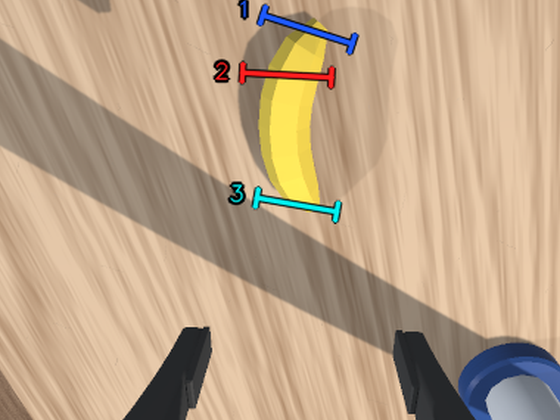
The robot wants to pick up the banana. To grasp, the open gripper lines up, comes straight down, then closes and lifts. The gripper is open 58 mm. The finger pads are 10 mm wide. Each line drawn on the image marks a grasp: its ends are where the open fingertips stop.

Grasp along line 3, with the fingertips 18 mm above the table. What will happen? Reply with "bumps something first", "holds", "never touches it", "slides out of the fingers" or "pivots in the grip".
slides out of the fingers
